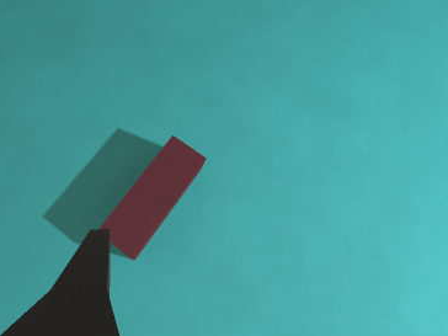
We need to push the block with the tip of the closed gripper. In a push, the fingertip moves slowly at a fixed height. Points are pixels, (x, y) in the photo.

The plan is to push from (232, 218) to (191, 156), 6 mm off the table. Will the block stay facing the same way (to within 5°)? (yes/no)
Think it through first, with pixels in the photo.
In the photo, it goes mostly up.
The center of mass is at (153, 197).
The push's line passes right of the center of mass.
Pushing up, right of the center of mass, turns it counterclockwise.
Answer: no
